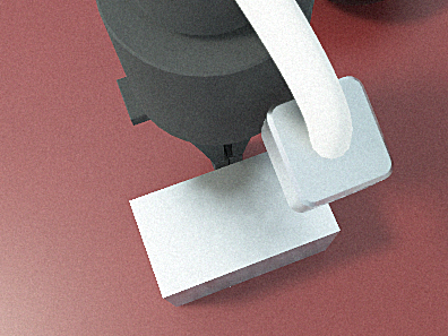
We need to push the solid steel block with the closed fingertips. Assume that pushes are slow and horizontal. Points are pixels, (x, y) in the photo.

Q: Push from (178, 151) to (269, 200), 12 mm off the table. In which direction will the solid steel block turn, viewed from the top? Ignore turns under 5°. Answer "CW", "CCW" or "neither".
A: CW
